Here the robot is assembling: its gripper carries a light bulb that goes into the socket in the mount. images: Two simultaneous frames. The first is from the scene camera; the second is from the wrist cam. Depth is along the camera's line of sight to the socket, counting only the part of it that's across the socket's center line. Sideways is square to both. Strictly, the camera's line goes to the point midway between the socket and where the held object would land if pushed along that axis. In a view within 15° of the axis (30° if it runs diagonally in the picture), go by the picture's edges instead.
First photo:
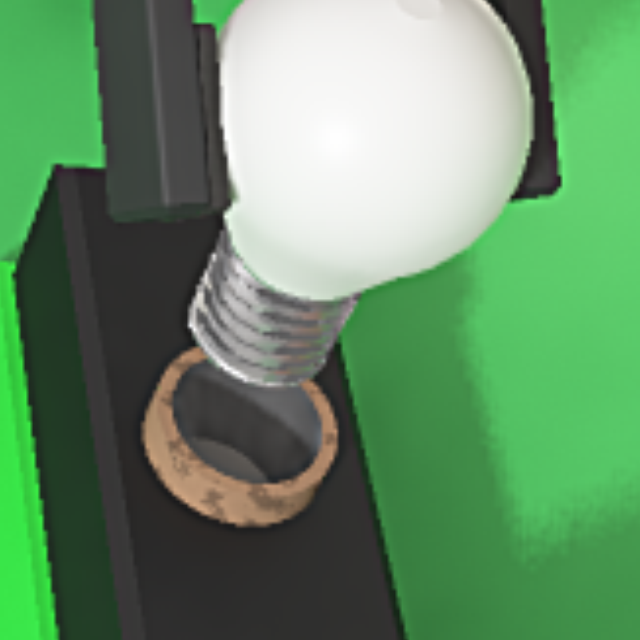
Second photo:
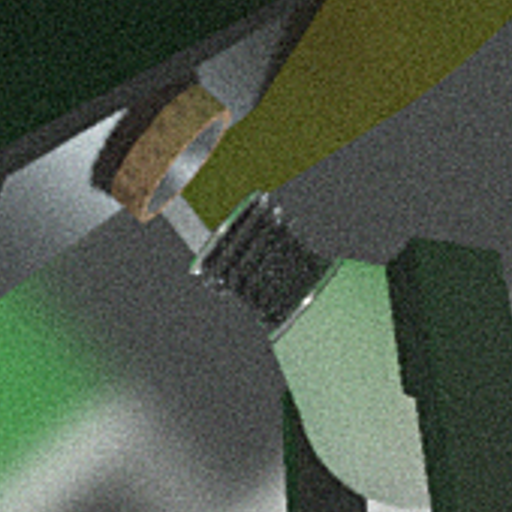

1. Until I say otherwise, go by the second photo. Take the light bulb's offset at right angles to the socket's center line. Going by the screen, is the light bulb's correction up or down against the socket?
The correction is up on the screen.
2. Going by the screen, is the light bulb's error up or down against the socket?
The error is down on the screen.
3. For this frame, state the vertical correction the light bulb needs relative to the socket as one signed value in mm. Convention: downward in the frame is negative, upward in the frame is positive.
+4 mm
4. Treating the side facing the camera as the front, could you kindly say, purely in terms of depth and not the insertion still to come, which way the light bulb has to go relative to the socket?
Toward the back
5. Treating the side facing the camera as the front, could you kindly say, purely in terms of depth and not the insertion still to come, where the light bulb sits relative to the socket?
In front of it
